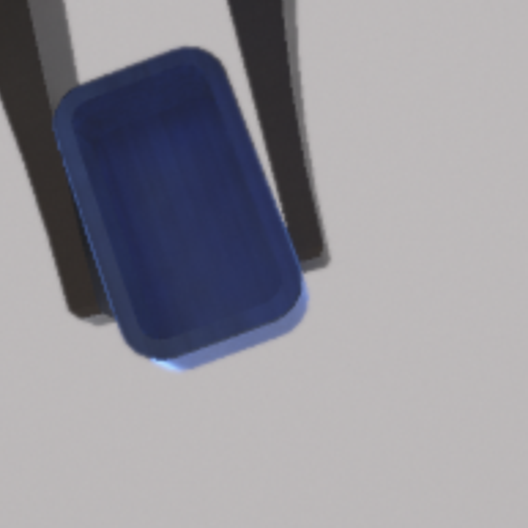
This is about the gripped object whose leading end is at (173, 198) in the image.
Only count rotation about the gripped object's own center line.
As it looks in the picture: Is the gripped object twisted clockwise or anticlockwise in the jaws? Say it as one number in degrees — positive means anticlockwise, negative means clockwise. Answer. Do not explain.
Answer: +6.3

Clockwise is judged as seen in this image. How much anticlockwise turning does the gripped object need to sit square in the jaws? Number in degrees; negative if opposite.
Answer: -6.3

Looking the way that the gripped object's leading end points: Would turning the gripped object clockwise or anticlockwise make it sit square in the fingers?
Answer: Anticlockwise
